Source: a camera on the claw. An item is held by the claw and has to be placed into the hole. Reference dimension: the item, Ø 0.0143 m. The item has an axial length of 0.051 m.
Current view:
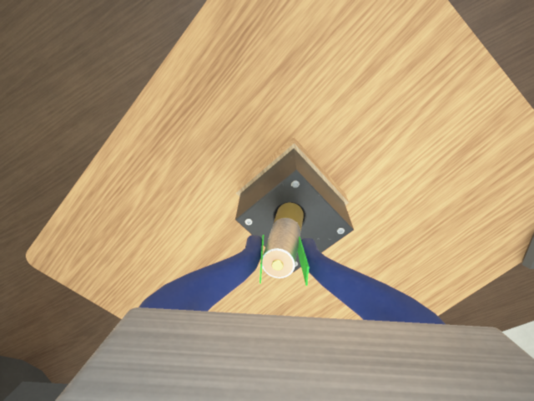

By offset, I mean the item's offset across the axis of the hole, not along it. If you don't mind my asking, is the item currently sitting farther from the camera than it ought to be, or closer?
closer
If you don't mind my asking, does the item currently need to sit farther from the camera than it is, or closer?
farther
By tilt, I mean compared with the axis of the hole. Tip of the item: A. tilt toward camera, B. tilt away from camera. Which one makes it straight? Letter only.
A
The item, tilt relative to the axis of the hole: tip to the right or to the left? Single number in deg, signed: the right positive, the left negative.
7.5
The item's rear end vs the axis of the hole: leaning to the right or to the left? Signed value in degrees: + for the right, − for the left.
-7.5
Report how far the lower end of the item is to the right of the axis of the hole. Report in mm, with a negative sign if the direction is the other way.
0.5
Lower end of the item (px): (290, 214)
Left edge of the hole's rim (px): (273, 217)
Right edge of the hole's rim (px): (305, 216)
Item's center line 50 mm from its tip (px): (277, 264)
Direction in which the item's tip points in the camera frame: [0.16, -0.38, 0.91]
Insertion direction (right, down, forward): [0.02, -0.46, 0.89]
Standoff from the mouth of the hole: 1.8 mm
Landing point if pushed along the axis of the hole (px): (290, 212)
